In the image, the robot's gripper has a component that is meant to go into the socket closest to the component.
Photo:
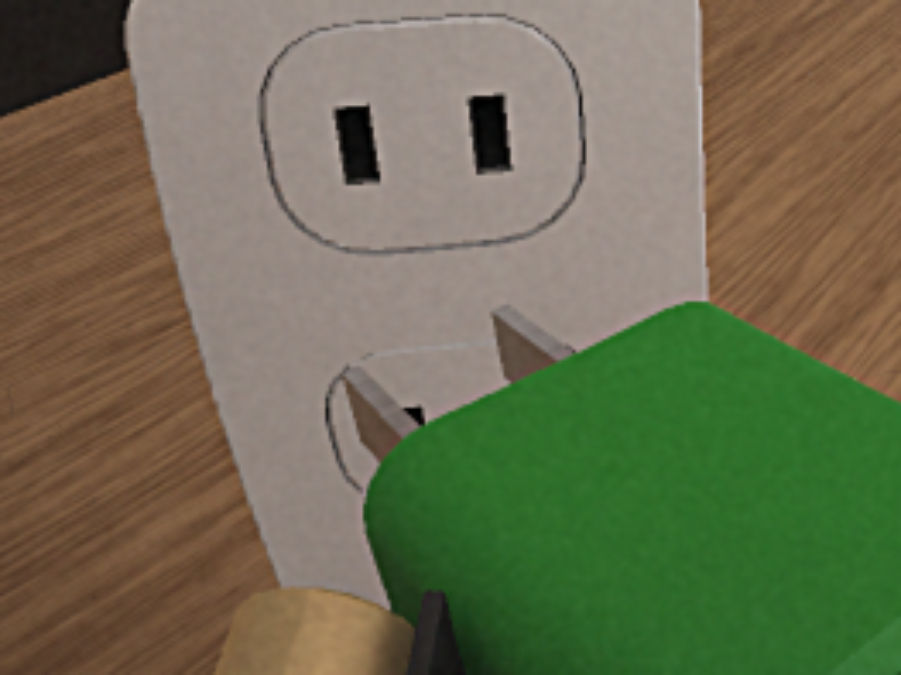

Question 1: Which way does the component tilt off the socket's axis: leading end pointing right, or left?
left
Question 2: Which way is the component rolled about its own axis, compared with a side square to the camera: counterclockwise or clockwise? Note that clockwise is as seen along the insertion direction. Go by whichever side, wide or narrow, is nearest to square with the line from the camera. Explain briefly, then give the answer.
Across its leading end, its midline runs from (348, 405) to (511, 335)
Square to the camera, that would run from (369, 436) to (494, 303)
So it's rolled about 29° clockwise
=> clockwise
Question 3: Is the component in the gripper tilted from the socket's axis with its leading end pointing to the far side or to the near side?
far side
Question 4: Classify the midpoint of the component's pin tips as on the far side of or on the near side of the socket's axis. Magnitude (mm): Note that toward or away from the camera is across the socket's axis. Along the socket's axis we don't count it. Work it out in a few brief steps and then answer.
Leading end at (432, 370), socket at (423, 140)
Gap along the axis ≈ 28.6 mm
Pushed straight in, it lands at (424, 184)
Its miss has a component of 43.6 px to the far side
Scale that way ≈ 9.24 px/mm
Offset = 43.6 / 9.24 = 4.7 mm
=> far side, 4.7 mm
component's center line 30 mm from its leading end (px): (696, 589)
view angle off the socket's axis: 27 deg
